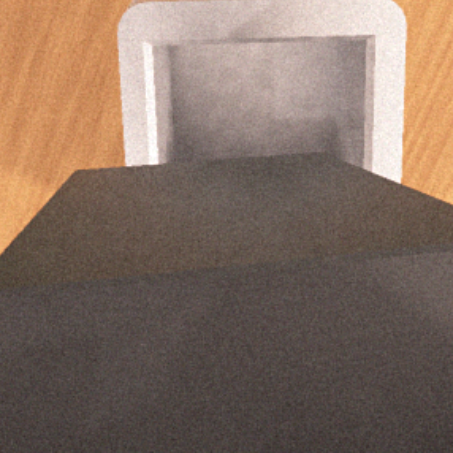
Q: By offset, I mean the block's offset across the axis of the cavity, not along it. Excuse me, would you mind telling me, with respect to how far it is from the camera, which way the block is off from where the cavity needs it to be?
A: Too far from the camera
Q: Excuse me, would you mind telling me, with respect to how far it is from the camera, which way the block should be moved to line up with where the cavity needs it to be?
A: Nearer the camera
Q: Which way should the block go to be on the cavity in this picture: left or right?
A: right
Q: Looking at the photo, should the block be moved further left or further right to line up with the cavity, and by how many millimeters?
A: Further right, 14 mm
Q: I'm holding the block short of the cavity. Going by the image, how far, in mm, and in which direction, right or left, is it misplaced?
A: 14 mm, left
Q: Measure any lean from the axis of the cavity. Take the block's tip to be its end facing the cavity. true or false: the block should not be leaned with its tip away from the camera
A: true
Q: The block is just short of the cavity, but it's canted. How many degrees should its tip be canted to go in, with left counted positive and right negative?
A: -7.5°
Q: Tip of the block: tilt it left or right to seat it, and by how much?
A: Right by 7.5°
